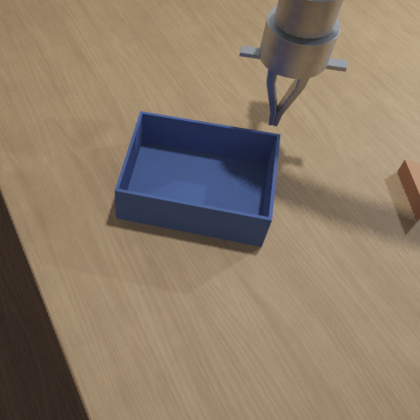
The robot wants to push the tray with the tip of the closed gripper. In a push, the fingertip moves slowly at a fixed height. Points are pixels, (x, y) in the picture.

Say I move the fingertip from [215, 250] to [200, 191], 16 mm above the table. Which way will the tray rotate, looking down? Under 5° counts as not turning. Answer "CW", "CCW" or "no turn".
no turn
